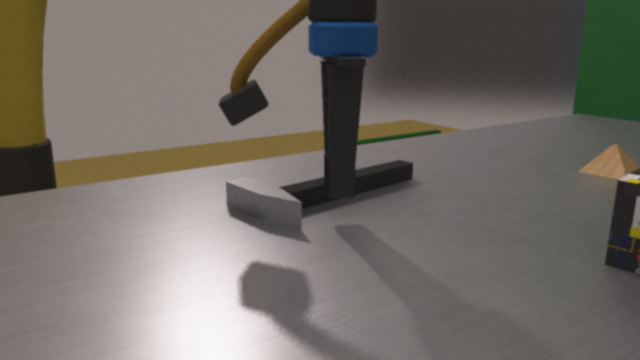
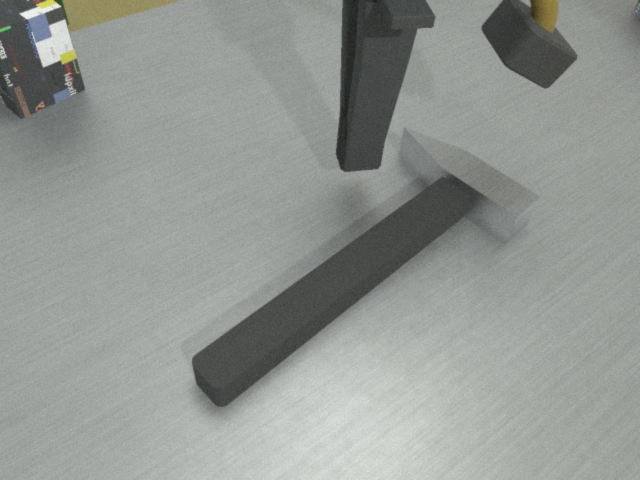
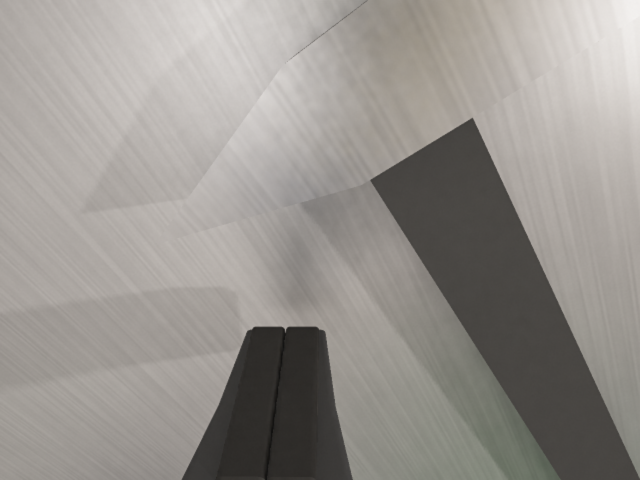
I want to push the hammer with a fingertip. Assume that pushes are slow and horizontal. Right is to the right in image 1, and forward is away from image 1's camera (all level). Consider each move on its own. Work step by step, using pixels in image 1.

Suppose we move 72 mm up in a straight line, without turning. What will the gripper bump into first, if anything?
Path of the gripper's tip: (339, 195) to (340, 117)
Height above the table: 23 mm to 95 mm
Nothing is in the way.
Answer: Nothing

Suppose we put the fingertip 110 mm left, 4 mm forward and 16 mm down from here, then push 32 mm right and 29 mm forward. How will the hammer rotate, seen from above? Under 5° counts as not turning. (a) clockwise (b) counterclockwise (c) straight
Center of mass: (272, 198)
Path: (221, 208) to (258, 199)
Looking along the push, its line passes 18 mm left of the center of mass.
Pushing on the left turns it clockwise.
Answer: a

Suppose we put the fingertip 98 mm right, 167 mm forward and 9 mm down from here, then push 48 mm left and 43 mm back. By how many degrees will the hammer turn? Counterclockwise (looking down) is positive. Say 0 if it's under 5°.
Center of mass: (272, 198)
Path: (415, 163) to (379, 171)
The line of the push goes through the center of mass.
That leaves almost no lever to turn it.
Answer: 0
